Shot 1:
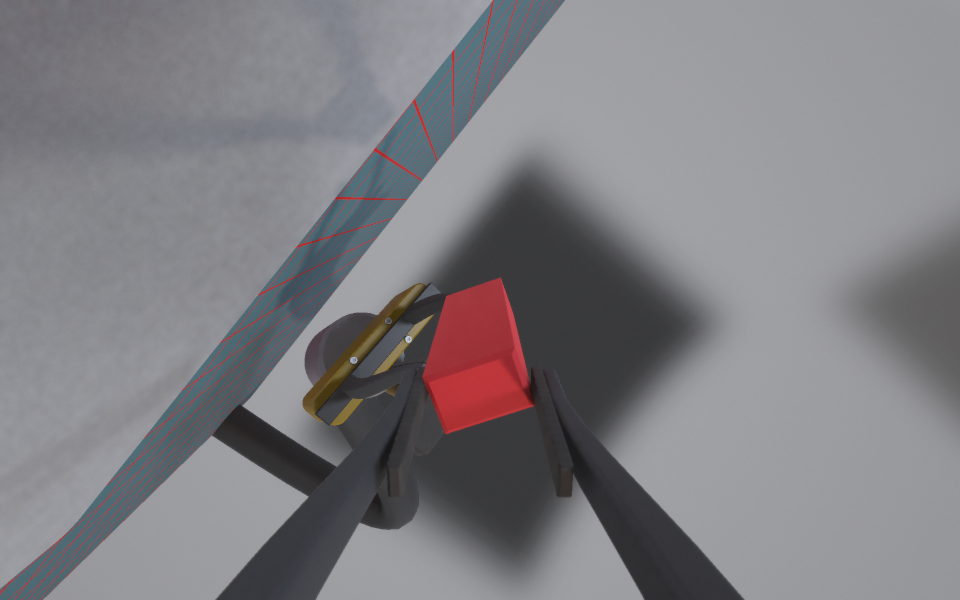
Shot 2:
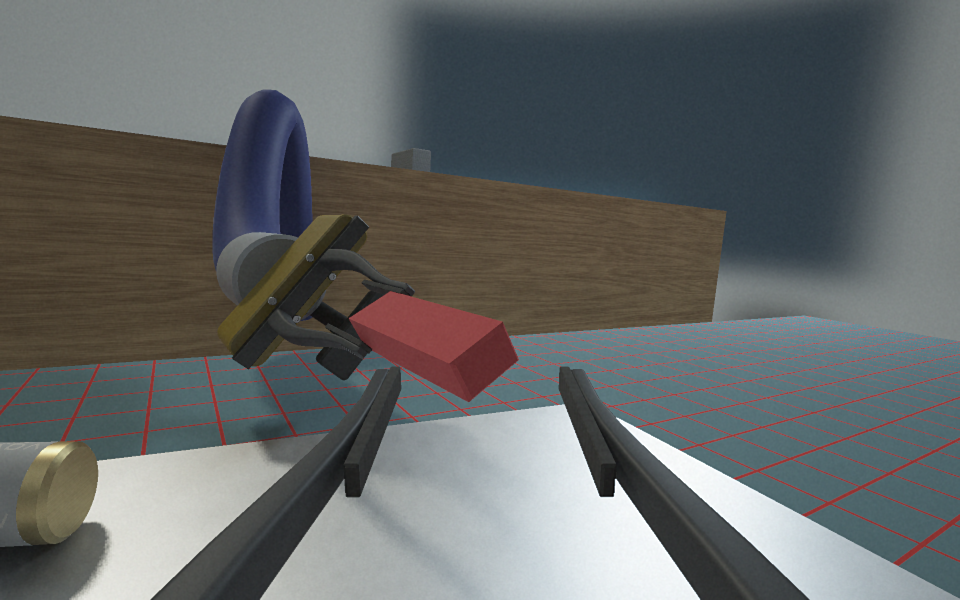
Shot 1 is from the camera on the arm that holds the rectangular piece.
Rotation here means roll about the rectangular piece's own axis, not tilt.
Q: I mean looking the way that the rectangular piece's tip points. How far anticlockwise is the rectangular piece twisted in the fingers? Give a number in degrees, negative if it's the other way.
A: 19
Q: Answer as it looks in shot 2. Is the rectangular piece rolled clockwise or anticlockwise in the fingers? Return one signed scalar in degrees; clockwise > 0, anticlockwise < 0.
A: 19
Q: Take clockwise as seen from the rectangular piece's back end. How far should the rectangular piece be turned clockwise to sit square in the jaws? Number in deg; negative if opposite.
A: 19
